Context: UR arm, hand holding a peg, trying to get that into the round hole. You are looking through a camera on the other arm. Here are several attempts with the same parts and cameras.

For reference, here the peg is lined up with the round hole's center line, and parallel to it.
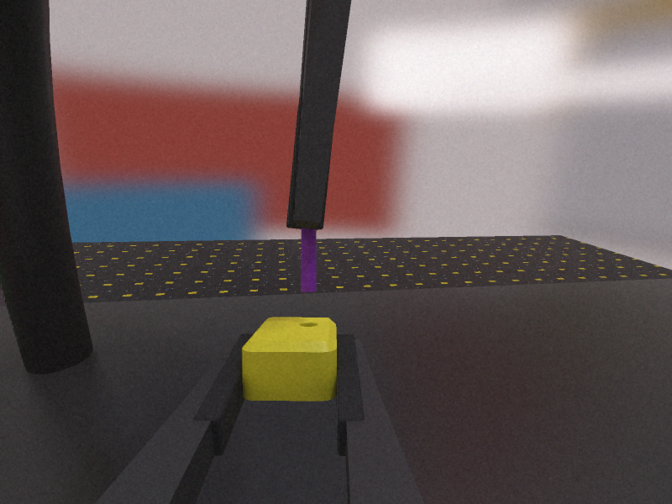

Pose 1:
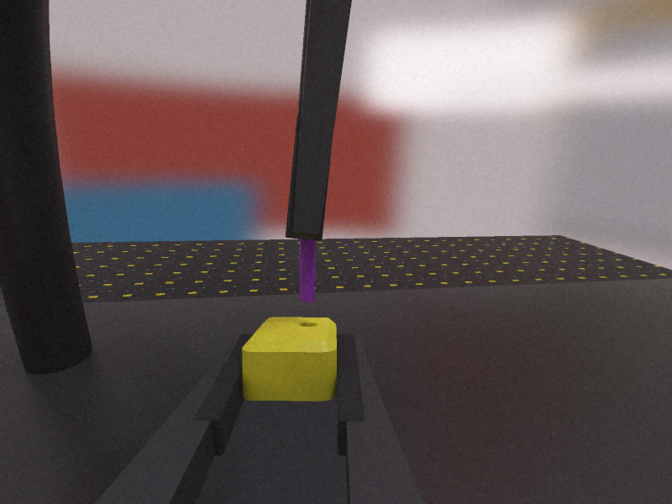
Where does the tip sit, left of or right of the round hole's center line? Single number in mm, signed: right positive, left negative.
-0.3

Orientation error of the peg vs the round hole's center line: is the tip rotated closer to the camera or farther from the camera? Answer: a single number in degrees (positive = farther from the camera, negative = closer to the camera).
0

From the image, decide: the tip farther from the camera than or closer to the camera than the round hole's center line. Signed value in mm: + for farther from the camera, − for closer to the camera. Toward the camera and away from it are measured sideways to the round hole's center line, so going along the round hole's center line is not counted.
0.0

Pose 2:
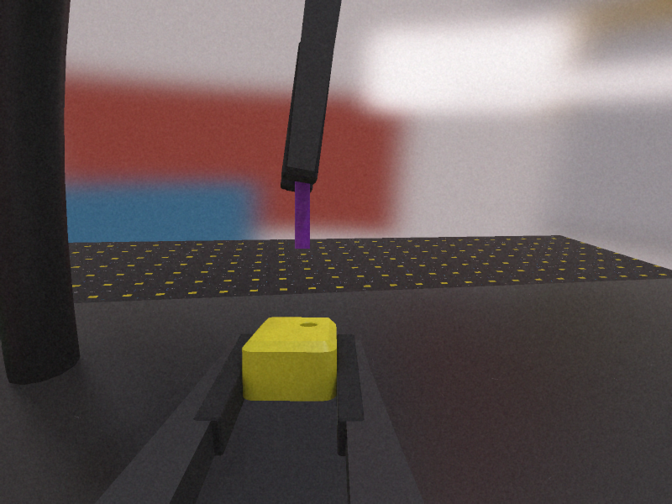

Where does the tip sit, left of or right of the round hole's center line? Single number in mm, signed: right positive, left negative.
-2.1

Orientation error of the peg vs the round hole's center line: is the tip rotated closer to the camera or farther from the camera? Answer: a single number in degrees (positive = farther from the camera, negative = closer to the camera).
0

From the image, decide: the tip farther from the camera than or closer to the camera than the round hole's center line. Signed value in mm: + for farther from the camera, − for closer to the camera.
0.9

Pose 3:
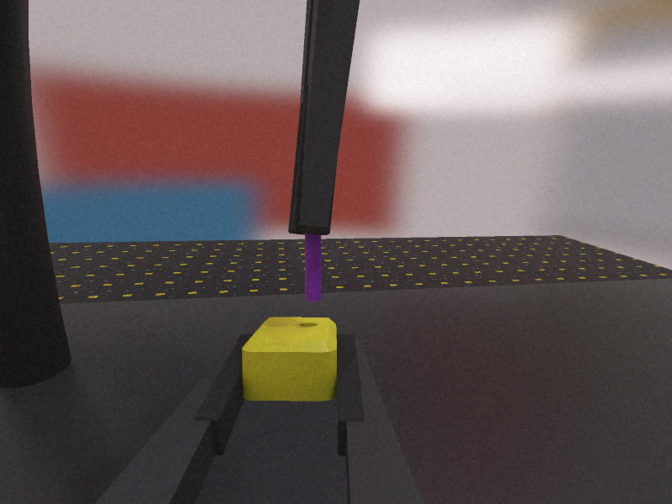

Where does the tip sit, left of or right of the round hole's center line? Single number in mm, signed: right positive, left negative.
1.4

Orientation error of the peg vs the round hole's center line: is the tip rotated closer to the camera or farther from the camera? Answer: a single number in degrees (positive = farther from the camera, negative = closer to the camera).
-1

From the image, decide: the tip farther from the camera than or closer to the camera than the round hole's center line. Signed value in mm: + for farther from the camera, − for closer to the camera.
-7.0

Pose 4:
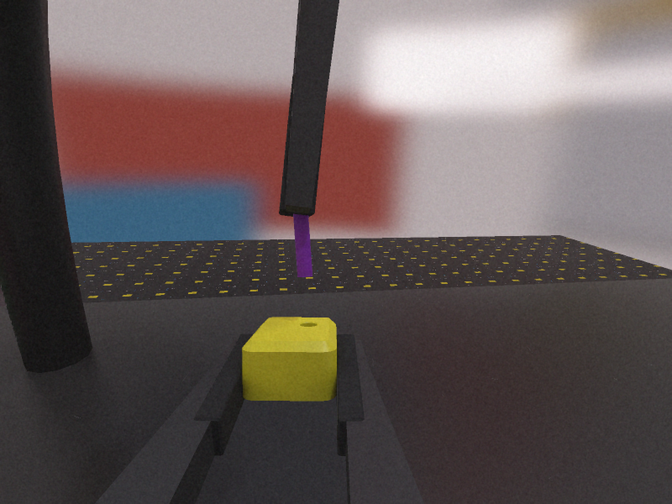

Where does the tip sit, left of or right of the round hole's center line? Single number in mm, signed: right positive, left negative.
-1.2

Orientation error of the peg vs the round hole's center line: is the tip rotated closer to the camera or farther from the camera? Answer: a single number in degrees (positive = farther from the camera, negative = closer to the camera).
-3

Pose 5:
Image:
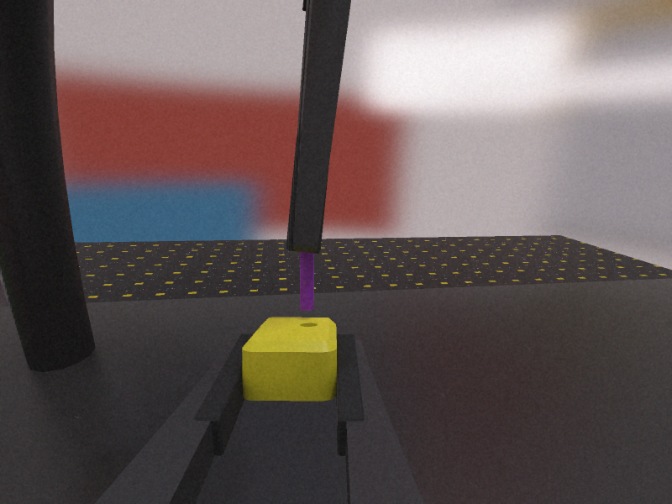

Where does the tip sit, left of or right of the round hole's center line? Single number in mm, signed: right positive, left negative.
-0.6

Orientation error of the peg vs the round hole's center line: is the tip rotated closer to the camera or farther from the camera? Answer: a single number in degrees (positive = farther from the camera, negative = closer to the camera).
0

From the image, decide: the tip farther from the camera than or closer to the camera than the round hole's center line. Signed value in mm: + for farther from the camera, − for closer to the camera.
7.5
